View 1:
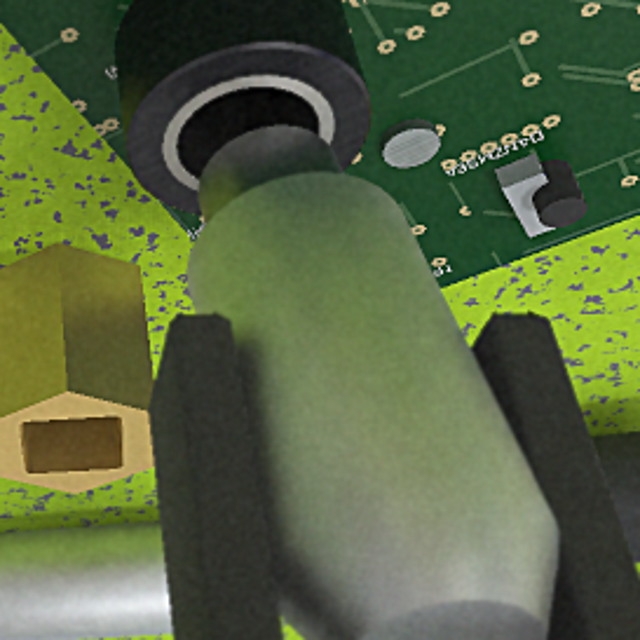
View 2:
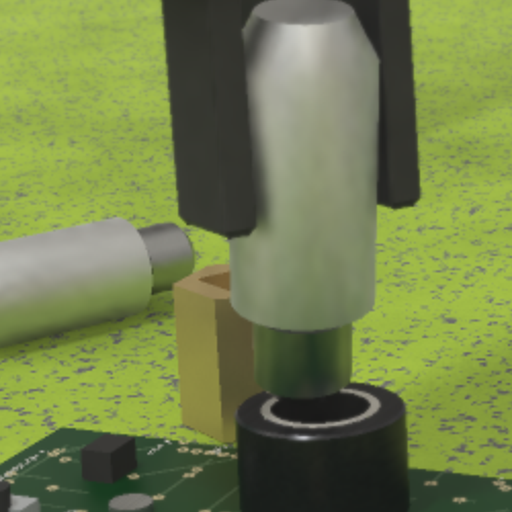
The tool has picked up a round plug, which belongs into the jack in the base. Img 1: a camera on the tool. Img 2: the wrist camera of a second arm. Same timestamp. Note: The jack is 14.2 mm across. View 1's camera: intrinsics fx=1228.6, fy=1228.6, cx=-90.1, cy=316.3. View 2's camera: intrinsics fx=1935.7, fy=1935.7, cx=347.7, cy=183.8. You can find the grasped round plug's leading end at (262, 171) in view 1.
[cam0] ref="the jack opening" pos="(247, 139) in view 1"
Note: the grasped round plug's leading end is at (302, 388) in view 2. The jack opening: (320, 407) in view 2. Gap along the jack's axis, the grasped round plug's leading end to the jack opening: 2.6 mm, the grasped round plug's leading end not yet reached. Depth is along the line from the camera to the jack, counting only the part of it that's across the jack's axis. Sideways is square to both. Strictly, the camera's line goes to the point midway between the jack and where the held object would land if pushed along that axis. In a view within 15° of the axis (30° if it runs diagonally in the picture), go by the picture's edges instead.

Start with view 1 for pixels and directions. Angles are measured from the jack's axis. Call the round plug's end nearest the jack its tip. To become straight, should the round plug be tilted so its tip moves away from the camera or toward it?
It should be tilted so its tip moves toward the camera.
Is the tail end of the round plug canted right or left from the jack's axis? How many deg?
right, 4.9 deg
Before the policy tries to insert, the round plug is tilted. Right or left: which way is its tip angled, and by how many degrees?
Left, 4.9 degrees
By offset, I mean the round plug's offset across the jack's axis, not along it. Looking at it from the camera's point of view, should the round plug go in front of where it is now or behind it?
front
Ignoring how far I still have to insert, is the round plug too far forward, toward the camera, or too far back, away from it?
It's too far back.
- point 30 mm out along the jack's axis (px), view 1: (298, 384)
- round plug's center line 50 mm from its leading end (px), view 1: (417, 586)
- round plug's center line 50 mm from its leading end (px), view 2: (303, 51)
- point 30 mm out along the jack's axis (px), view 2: (309, 200)
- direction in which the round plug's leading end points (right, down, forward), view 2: [-0.01, 0.93, 0.37]
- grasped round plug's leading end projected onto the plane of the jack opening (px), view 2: (303, 405)
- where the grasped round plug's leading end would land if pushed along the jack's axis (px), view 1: (259, 153)
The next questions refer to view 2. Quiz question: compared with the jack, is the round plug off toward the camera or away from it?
Away from it
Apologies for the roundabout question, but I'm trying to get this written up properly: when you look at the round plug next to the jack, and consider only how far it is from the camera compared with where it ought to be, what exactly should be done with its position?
Move it closer to the camera
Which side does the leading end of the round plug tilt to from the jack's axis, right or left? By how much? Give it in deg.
left, 2.8 deg
